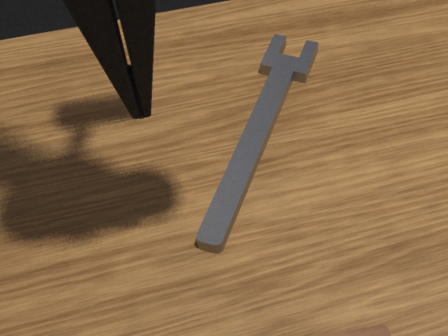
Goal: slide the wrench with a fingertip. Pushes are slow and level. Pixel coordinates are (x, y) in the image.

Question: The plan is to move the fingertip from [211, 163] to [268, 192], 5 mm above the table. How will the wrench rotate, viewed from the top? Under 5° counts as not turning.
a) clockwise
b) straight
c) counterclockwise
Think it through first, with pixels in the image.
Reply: In the image, it goes mostly right.
The center of mass is at [262, 121].
The push's line passes below the center of mass.
Pushing right, below the center of mass, turns it counterclockwise.
Answer: c
